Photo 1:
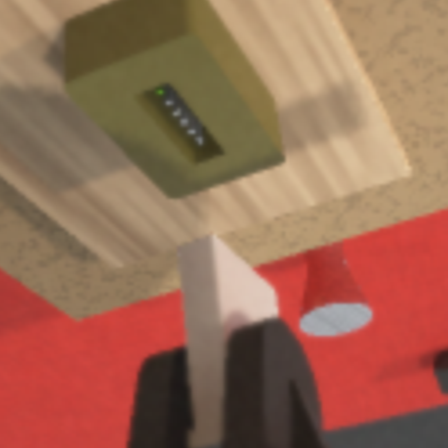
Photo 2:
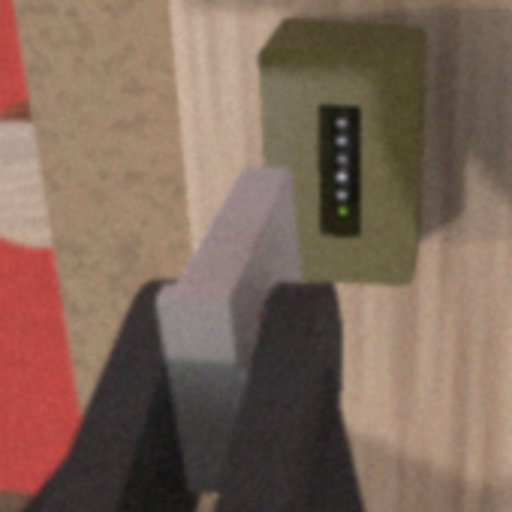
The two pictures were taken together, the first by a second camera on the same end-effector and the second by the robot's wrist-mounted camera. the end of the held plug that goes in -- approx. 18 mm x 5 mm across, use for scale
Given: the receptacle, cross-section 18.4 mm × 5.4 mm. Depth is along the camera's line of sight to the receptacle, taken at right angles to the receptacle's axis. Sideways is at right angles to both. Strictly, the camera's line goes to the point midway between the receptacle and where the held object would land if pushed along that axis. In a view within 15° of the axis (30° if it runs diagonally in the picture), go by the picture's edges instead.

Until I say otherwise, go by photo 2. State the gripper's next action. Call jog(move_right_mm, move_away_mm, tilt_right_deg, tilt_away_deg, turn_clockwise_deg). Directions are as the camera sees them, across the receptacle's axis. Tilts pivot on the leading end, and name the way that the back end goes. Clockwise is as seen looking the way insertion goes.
jog(4.0, 1.0, 0, 0, 3)
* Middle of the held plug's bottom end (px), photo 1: (228, 268)
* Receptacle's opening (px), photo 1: (181, 126)
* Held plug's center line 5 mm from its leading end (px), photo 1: (232, 303)
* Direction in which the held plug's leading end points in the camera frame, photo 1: [-0.12, -0.88, 0.46]
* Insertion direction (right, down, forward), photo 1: [-0.12, -0.88, 0.46]
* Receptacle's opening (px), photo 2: (340, 173)
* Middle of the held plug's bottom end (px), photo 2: (274, 244)
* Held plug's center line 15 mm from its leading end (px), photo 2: (239, 327)
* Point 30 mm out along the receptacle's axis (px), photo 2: (293, 306)
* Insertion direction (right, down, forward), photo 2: [0.02, -0.45, 0.89]
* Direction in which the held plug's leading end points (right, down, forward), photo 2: [0.02, -0.45, 0.89]
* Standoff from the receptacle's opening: 22.2 mm
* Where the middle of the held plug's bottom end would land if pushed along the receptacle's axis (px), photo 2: (312, 154)
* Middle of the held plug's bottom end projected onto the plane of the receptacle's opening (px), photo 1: (211, 127)
